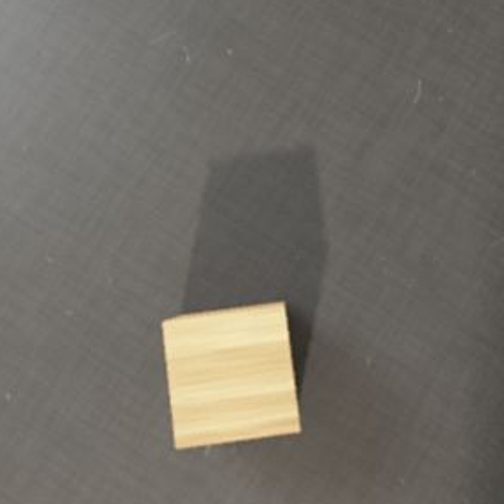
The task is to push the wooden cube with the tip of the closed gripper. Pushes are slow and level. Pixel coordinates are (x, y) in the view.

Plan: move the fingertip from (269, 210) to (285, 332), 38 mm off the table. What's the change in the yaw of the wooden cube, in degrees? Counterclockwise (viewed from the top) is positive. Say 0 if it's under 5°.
-20
